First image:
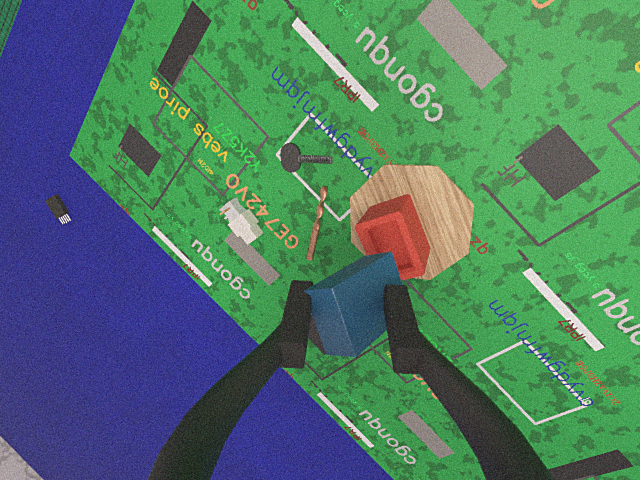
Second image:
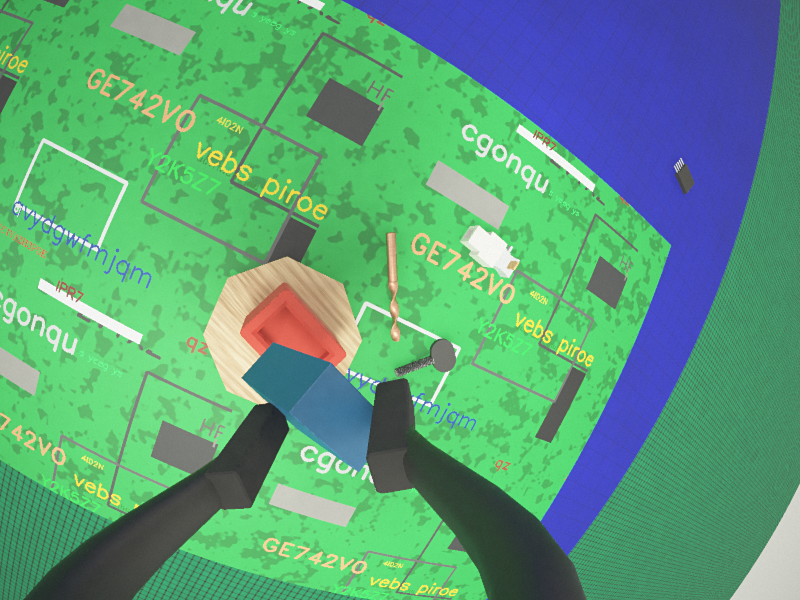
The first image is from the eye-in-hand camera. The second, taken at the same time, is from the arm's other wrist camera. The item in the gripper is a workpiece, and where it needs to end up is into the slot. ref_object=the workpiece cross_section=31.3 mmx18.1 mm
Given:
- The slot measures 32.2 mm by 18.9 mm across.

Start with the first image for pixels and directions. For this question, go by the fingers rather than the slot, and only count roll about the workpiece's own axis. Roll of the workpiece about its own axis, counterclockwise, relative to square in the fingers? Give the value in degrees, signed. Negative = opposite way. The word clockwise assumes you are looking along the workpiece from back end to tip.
27

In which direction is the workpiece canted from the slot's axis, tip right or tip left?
right

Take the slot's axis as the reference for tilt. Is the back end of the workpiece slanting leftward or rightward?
It slants leftward.

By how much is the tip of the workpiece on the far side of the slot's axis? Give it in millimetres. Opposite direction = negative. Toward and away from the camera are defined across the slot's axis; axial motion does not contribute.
-5.9

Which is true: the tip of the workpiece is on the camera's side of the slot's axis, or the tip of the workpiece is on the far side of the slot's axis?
camera's side

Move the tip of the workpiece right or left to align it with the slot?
left
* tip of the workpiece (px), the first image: (387, 281)
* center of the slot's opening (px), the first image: (389, 250)
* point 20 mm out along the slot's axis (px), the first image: (382, 264)
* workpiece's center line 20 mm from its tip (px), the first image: (365, 297)
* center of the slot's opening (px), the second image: (293, 344)
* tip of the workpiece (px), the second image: (284, 386)
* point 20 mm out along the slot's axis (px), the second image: (296, 354)
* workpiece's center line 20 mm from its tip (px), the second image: (306, 399)
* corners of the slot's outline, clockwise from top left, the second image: (256, 333), (285, 306), (330, 354), (302, 380)
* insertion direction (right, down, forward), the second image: [-0.29, -0.13, 0.95]
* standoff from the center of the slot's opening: 45.4 mm
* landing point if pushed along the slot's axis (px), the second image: (281, 356)
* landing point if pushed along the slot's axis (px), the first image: (401, 246)
